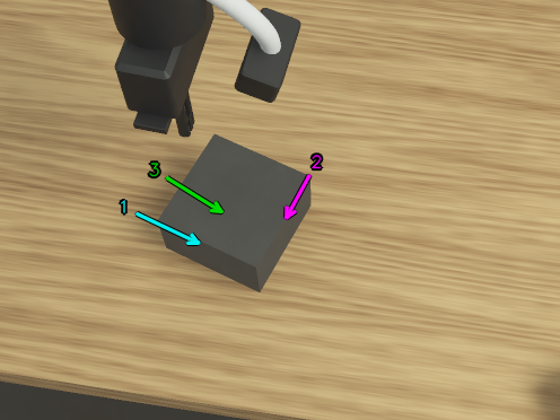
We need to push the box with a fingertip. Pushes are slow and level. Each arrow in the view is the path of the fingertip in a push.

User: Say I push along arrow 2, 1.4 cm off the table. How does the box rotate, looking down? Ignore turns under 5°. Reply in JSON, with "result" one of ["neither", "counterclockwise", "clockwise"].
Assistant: {"result": "clockwise"}
